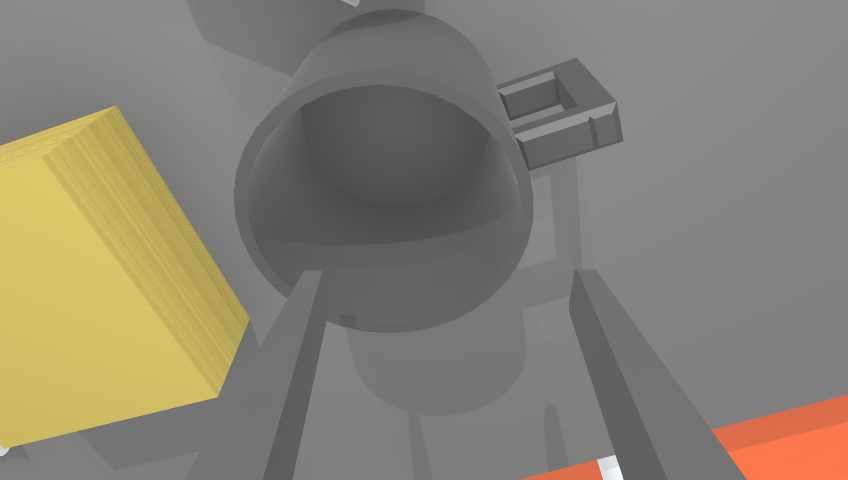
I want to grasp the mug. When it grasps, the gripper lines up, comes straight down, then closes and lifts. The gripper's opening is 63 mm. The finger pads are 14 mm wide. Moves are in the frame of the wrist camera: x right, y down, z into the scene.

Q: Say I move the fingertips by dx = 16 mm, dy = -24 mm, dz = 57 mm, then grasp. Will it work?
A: Yes.
